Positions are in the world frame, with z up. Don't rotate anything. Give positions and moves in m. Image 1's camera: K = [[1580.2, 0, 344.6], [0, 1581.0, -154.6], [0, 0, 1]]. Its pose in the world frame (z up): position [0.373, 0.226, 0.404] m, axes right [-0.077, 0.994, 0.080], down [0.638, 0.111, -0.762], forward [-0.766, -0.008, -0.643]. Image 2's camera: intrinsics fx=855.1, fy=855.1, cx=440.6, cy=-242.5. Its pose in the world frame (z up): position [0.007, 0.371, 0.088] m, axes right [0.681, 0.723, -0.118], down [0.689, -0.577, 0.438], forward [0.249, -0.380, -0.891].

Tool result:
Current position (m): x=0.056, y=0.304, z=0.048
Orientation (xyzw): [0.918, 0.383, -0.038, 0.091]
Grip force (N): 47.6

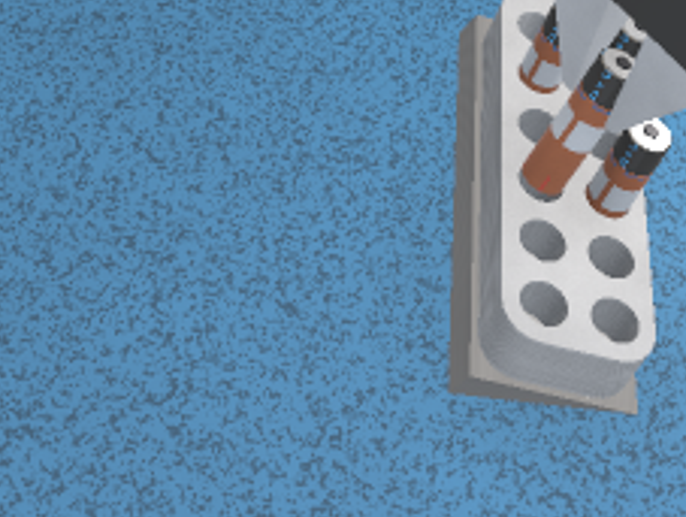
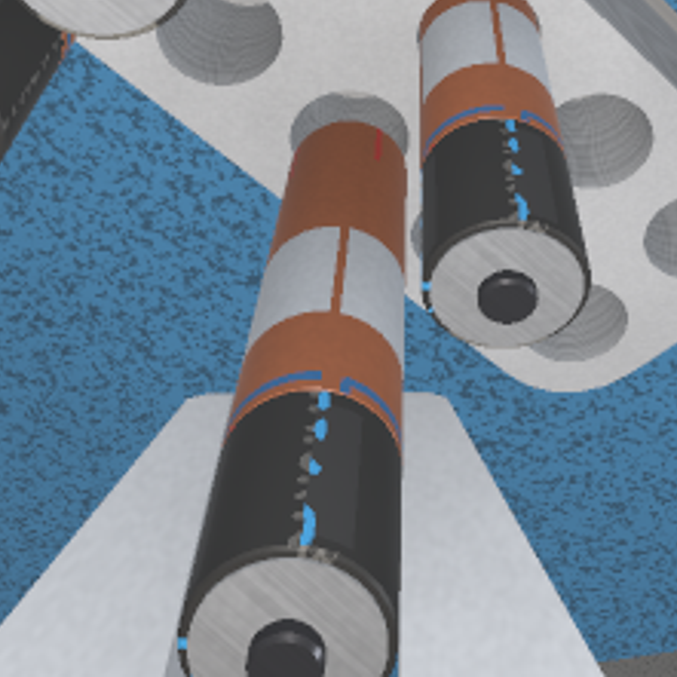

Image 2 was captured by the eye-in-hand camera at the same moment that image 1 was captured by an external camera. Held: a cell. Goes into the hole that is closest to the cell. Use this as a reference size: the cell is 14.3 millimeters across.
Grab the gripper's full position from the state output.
x=0.056, y=0.304, z=0.048
